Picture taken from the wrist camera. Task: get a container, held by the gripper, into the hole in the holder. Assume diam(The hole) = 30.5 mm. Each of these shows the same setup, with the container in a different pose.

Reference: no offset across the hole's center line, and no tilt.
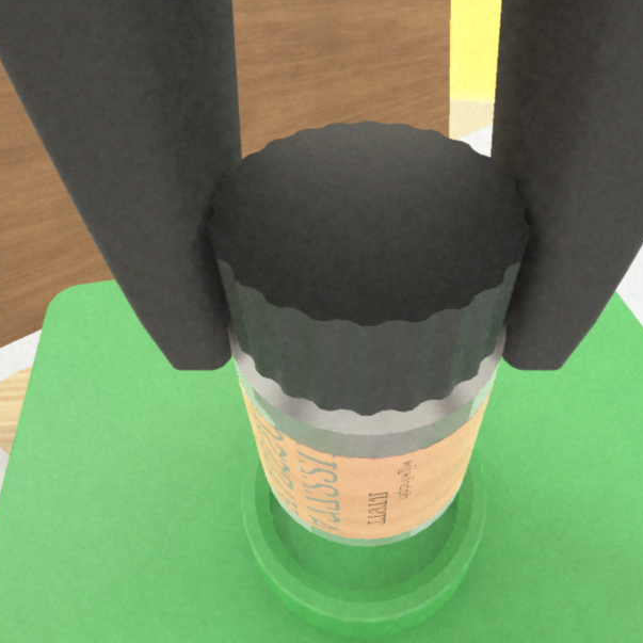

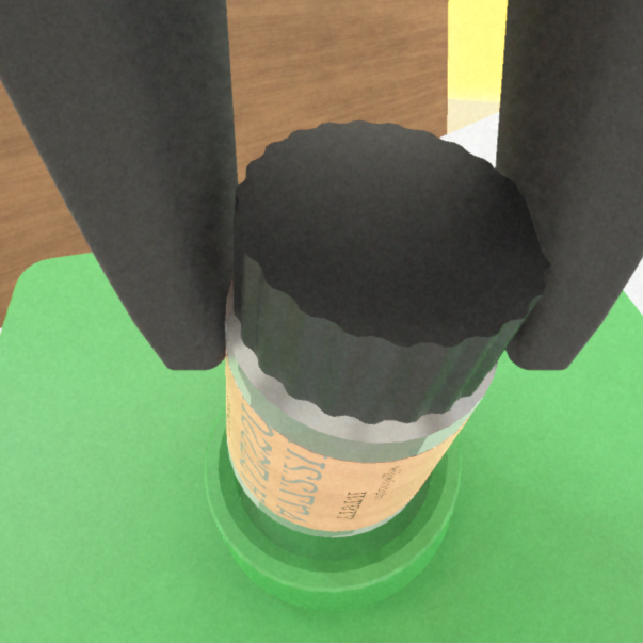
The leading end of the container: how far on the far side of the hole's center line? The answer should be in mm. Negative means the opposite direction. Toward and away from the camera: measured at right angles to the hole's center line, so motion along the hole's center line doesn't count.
0
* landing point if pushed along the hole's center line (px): [330, 449]

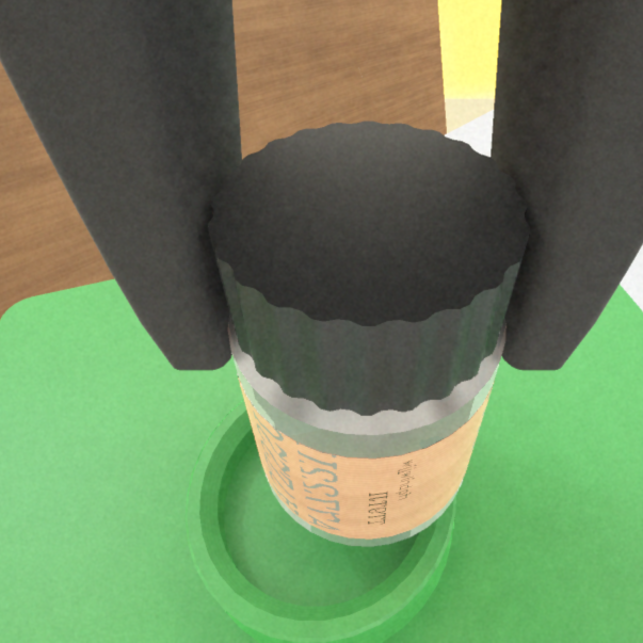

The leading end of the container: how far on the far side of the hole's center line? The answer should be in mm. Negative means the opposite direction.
2
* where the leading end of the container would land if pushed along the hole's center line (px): [365, 454]
